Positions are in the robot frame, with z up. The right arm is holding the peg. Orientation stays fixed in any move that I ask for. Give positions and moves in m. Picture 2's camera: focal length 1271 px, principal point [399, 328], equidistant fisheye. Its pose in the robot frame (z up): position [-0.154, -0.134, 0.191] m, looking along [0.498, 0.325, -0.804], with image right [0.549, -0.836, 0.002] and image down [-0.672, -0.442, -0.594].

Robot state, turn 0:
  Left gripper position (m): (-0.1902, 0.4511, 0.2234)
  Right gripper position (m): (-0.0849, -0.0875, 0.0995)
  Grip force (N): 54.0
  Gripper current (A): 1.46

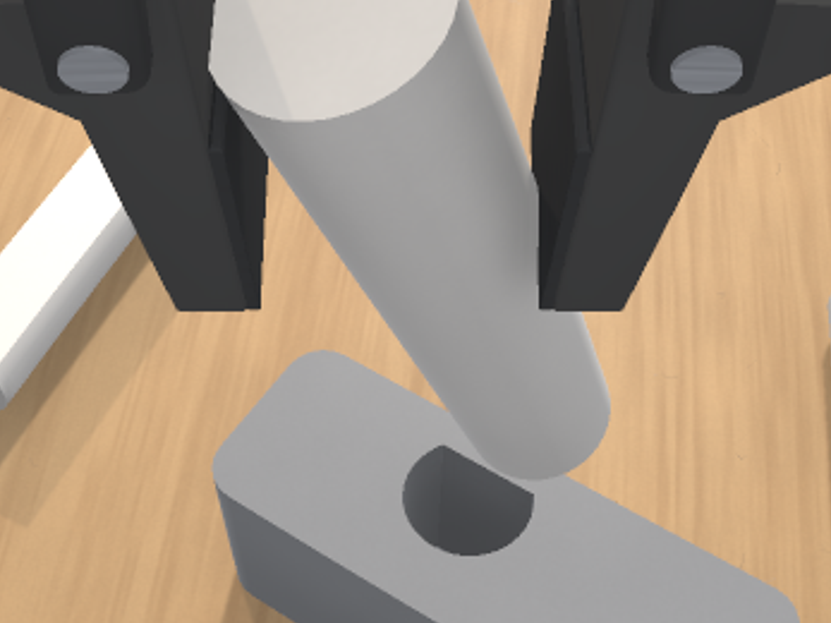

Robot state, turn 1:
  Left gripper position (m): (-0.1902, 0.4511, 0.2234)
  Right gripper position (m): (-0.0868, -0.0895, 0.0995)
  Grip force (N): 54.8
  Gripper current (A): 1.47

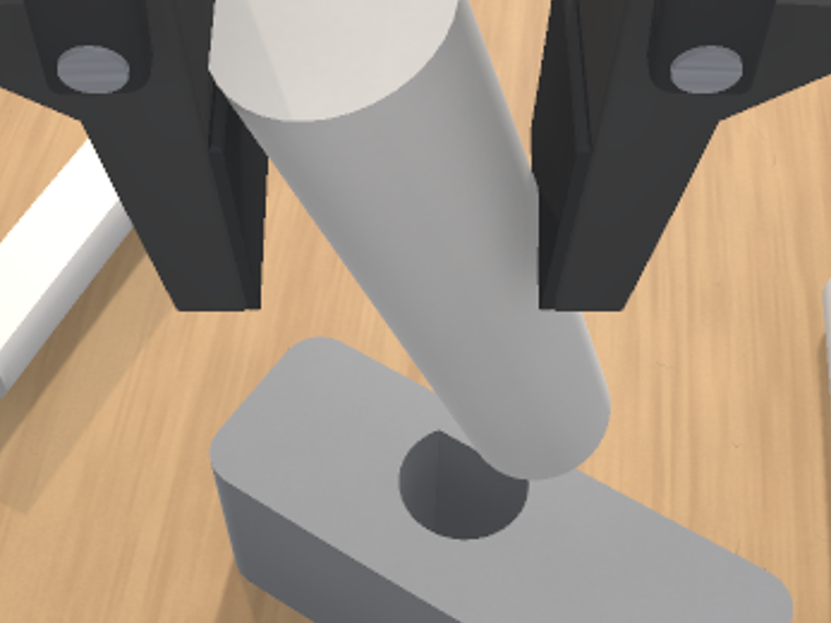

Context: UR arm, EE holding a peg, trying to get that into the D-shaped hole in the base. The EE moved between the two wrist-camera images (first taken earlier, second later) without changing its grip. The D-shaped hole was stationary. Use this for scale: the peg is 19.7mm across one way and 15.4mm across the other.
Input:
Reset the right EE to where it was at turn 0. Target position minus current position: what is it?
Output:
(0.0019, 0.0020, 0.0000)
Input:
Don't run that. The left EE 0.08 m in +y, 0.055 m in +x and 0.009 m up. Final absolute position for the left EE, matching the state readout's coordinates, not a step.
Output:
(-0.1352, 0.5311, 0.2324)
